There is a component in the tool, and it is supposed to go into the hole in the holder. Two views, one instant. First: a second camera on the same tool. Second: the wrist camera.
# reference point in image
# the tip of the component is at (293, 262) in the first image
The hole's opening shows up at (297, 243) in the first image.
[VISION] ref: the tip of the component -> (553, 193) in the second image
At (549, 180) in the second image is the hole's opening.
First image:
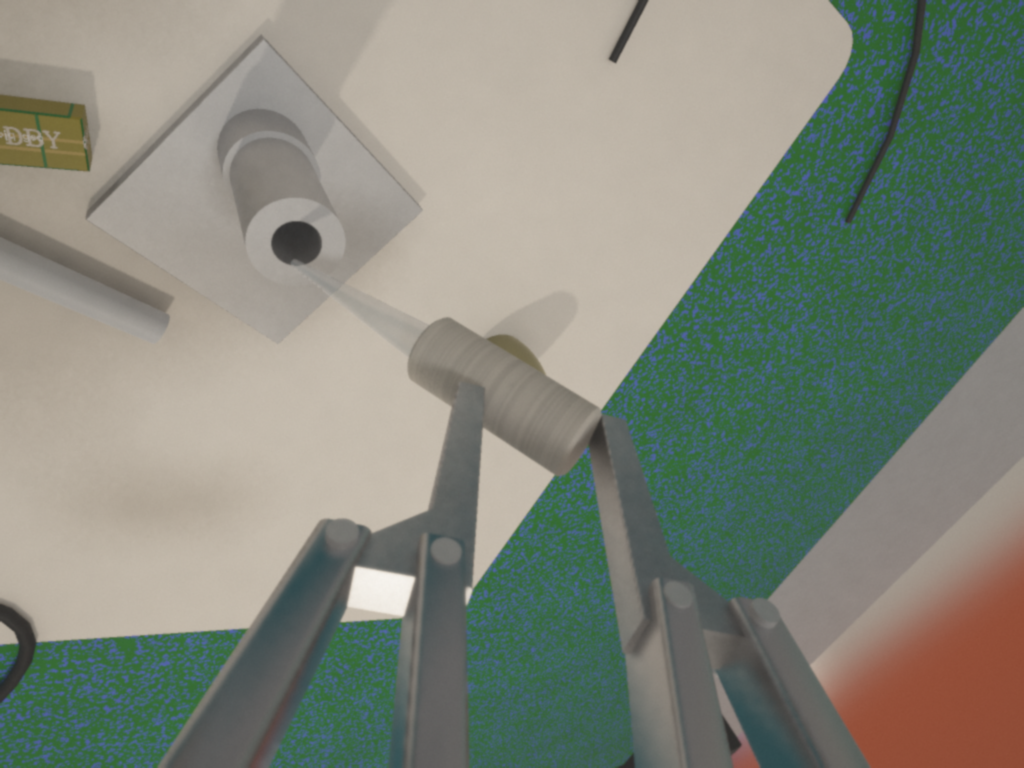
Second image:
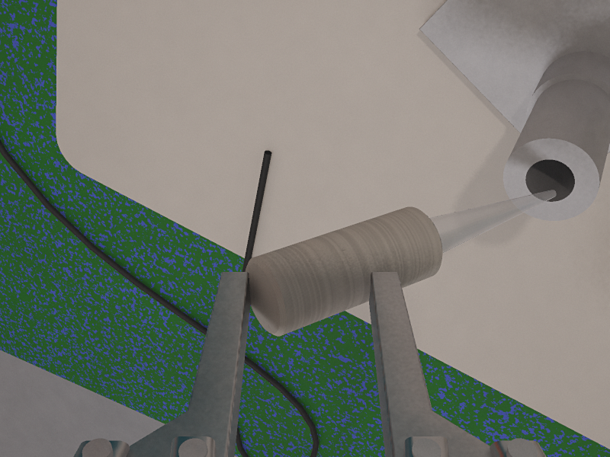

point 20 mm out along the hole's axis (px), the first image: (310, 279)
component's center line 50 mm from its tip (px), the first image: (441, 355)
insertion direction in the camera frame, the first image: [-0.40, -0.61, 0.69]
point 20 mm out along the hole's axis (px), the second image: (537, 215)
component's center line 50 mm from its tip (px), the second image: (408, 245)
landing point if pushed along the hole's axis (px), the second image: (558, 178)
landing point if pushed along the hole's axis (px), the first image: (288, 247)
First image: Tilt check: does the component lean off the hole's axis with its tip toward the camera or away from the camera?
toward
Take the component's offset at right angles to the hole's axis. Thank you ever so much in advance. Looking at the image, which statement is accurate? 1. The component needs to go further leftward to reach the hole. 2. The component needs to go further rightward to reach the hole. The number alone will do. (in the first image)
2
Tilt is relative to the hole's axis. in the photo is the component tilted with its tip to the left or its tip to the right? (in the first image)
left
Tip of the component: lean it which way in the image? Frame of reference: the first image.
Right
